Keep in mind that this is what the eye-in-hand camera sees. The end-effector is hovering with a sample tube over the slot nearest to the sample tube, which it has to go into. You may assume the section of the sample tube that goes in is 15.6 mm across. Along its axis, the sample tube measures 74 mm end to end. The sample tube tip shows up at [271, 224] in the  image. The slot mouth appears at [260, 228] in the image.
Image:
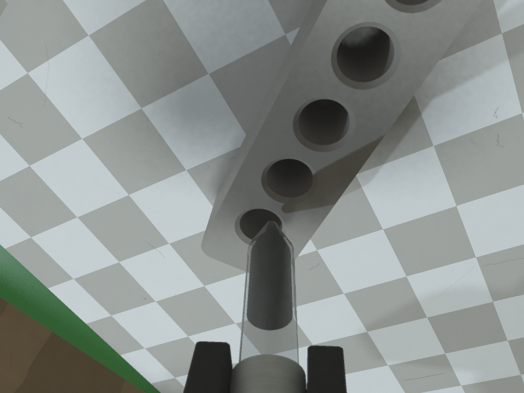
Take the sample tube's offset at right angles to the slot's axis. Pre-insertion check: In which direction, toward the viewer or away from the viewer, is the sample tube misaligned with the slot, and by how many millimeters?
Toward the viewer, 7 mm
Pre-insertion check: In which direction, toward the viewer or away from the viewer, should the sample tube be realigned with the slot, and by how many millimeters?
Away from the viewer, 7 mm
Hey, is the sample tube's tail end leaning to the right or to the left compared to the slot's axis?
right
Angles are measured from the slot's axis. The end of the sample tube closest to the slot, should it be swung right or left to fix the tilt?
It should be swung right.
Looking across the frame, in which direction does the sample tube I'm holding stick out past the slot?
To the right.
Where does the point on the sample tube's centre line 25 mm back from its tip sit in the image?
[270, 275]
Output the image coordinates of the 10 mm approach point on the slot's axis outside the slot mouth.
[257, 246]
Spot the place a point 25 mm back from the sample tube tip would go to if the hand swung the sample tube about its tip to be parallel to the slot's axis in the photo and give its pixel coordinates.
[264, 275]
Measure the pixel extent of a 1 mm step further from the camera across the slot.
2.0
